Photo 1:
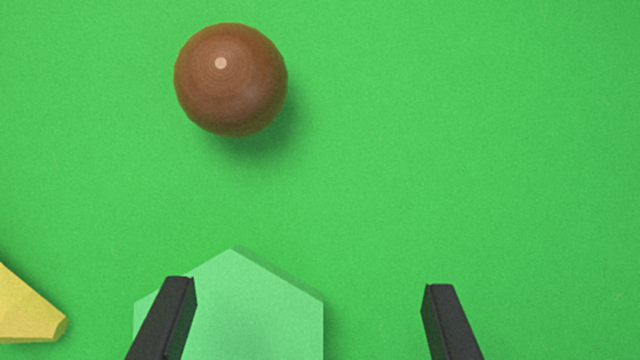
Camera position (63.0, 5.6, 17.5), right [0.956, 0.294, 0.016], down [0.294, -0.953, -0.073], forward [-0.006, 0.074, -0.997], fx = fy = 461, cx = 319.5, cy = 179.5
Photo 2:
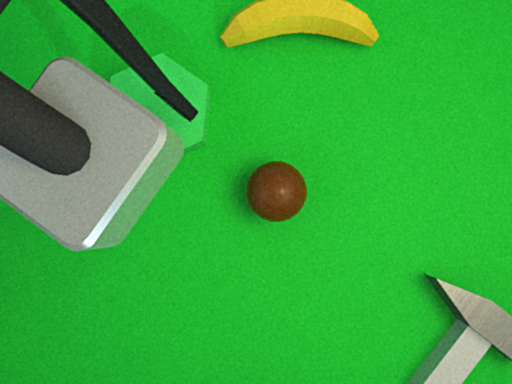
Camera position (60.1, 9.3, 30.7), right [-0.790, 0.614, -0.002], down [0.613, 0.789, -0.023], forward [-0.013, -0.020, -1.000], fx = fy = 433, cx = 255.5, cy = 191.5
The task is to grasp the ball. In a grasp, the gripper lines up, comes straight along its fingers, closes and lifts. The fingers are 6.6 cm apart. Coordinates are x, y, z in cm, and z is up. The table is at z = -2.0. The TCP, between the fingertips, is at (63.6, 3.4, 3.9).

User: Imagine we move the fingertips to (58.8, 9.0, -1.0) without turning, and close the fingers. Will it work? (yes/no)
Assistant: yes
